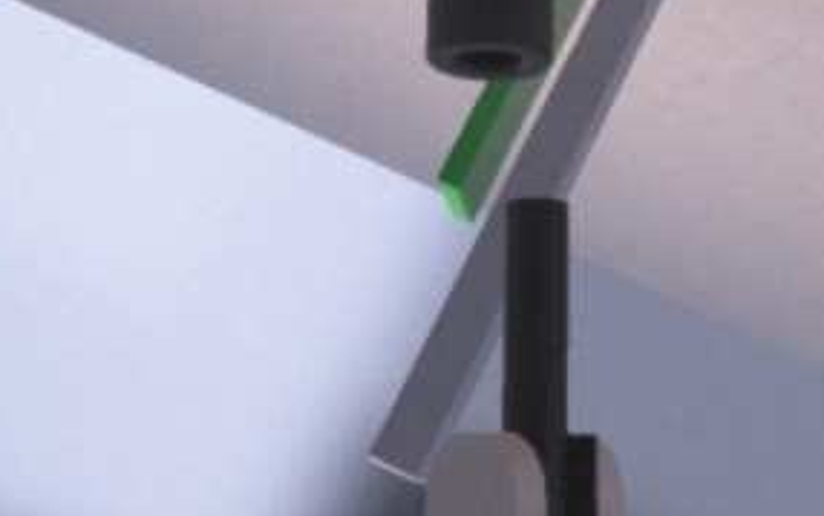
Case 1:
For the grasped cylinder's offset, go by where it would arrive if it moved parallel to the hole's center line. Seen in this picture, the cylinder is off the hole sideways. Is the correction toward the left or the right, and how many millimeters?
Toward the left, 5 mm
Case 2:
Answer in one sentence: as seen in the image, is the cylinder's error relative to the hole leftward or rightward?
Its error is rightward.
